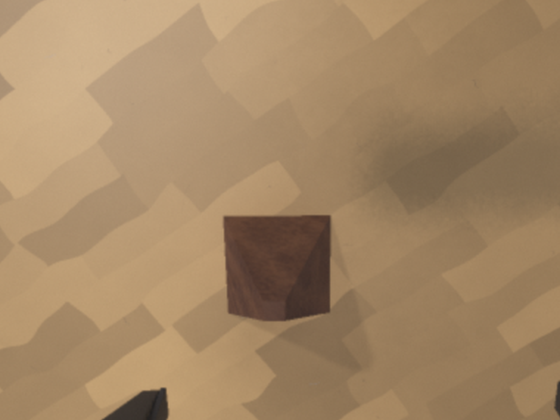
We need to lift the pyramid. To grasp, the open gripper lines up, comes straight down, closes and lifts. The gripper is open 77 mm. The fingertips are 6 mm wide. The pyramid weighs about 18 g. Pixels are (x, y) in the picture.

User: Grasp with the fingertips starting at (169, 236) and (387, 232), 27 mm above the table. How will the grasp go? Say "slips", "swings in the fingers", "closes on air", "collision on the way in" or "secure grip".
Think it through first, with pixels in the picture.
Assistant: Way in: clear.
Between the pads: nothing. They close 9 mm to the side of it.
Answer: closes on air
